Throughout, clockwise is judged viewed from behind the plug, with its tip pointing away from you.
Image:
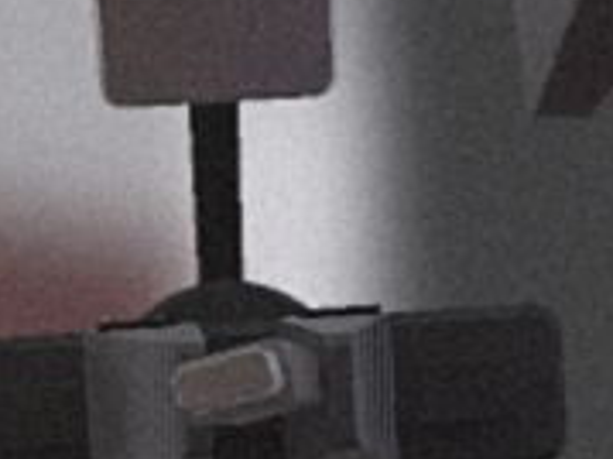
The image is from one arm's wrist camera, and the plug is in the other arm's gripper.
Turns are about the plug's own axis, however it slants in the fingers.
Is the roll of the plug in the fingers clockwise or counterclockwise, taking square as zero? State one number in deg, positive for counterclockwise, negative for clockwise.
-11.4
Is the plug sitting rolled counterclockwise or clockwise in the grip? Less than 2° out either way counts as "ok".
Clockwise
